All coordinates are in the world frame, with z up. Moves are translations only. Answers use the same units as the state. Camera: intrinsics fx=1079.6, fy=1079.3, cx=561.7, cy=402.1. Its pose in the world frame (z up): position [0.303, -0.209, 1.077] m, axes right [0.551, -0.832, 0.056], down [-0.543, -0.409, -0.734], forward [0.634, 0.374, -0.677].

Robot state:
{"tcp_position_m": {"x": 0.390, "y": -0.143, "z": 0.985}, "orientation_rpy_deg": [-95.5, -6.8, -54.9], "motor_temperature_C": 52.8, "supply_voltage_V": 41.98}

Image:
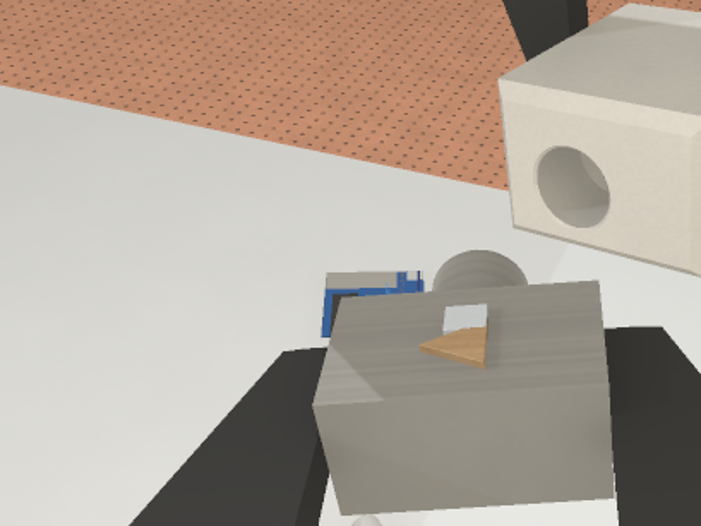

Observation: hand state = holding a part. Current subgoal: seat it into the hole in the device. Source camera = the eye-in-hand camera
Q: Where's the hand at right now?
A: {"x": 0.390, "y": -0.143, "z": 0.985}
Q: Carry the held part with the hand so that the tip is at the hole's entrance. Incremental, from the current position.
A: {"x": 0.030, "y": 0.004, "z": 0.001}
